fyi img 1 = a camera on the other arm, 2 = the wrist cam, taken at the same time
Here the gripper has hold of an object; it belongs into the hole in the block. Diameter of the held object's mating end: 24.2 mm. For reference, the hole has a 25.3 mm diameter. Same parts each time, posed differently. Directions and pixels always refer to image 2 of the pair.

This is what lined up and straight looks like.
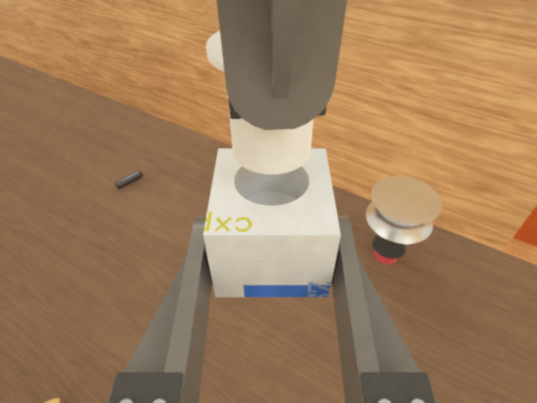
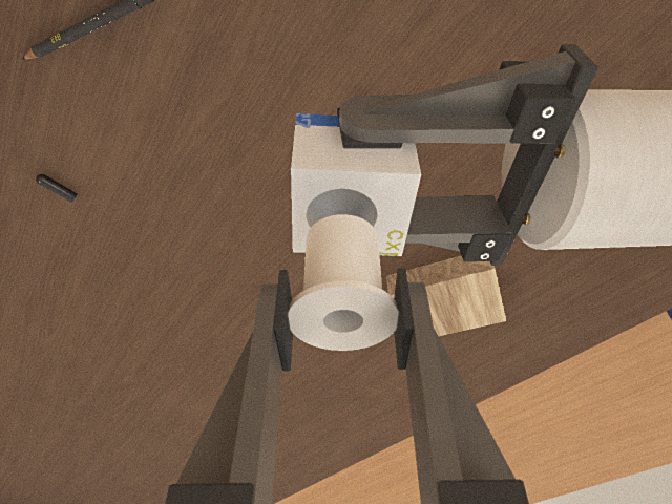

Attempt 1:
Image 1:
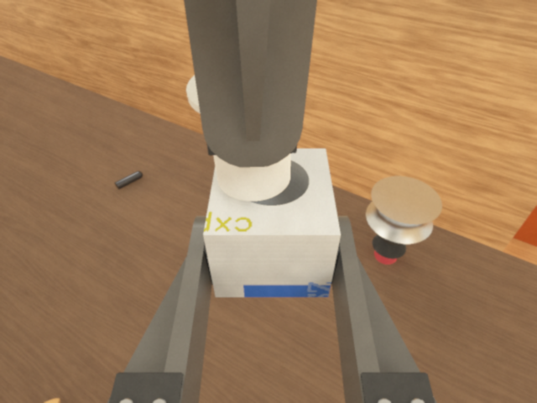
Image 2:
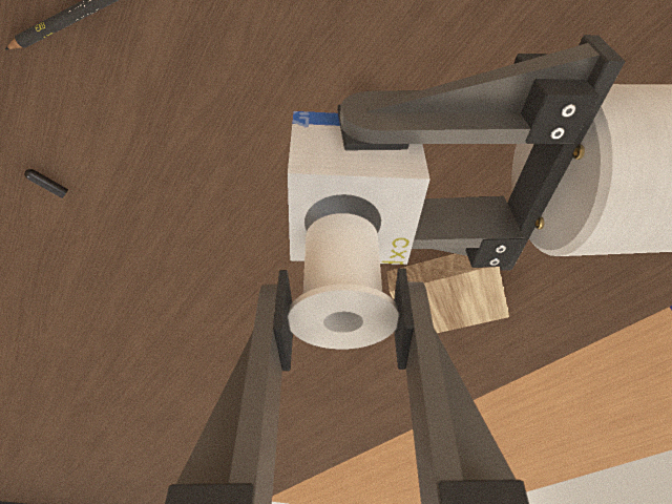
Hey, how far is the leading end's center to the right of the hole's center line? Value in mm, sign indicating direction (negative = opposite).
-0.5

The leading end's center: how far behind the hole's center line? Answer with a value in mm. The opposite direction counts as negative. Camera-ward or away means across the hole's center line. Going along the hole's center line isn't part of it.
+5.8
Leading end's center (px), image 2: (341, 238)

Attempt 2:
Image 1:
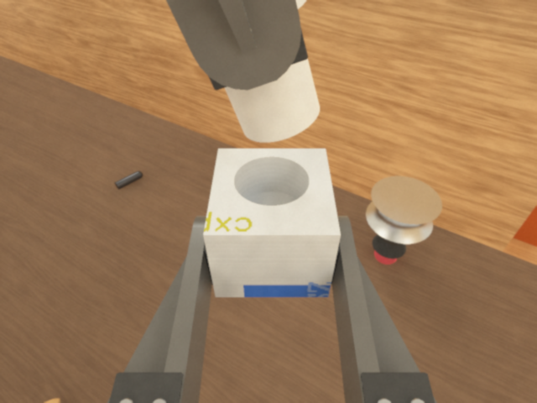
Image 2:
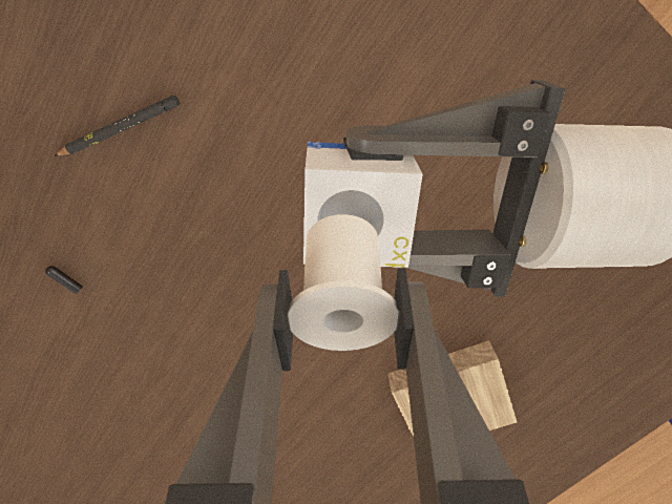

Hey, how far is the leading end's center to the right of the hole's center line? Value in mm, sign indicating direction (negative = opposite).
-3.7

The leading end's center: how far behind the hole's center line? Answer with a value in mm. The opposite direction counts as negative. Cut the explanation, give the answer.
-3.3
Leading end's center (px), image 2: (342, 241)

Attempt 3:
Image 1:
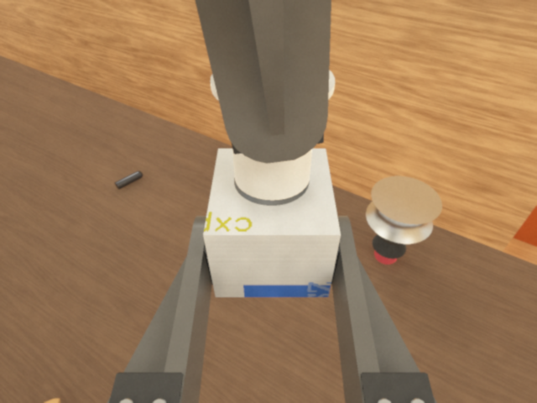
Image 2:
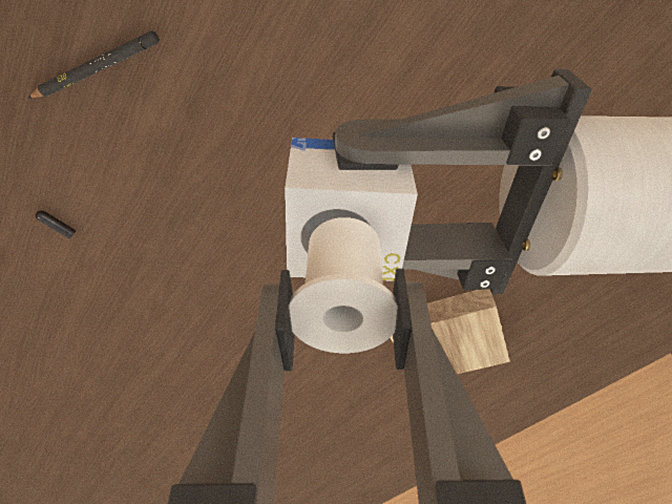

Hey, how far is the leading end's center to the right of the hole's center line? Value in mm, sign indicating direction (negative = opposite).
+2.5
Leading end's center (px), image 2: (344, 245)
